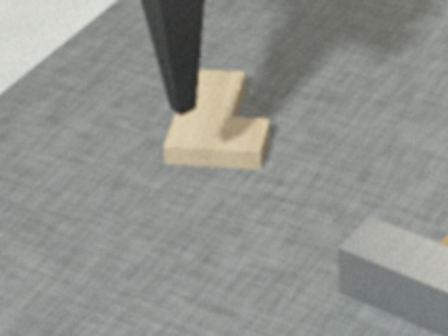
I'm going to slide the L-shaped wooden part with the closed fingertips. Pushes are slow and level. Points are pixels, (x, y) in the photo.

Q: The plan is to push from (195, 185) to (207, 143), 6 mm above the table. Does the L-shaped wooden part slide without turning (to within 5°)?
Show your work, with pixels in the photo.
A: In the photo, it goes mostly up.
The center of mass is at (214, 121).
The push's line passes through the center of mass.
Pushing up, through the center of mass, slides it with almost no turn.
Answer: Yes.
